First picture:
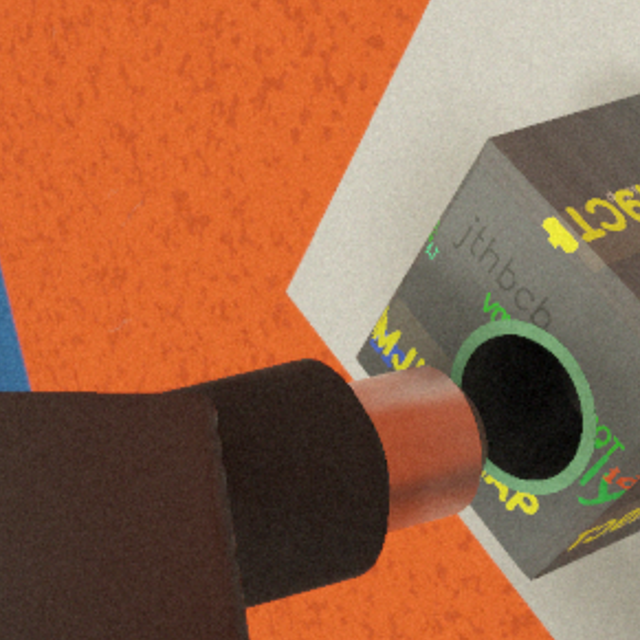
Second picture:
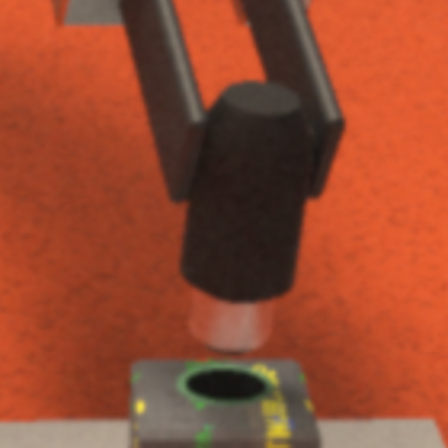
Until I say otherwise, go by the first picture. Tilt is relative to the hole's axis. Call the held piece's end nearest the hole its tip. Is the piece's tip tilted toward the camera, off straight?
Yes.

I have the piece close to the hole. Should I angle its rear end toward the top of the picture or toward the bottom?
Bottom

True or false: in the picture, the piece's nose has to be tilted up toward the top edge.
True

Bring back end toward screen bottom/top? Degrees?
Toward screen bottom, 6°
